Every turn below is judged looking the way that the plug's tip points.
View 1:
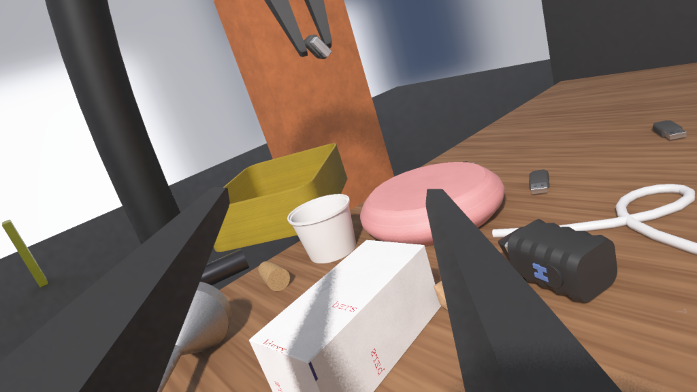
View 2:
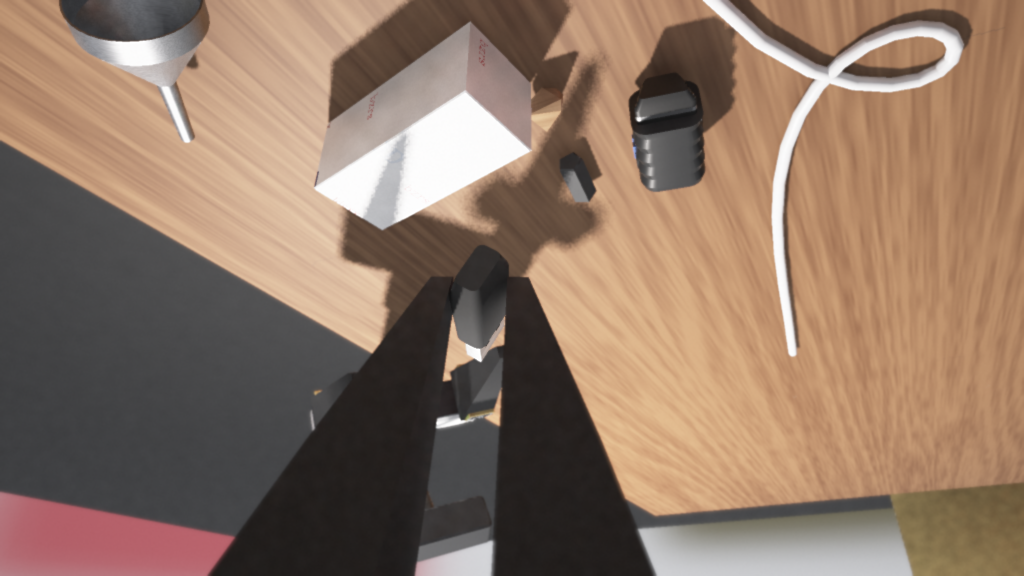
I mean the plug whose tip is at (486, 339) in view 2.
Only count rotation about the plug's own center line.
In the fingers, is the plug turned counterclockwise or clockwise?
clockwise
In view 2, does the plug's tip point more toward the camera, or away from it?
away
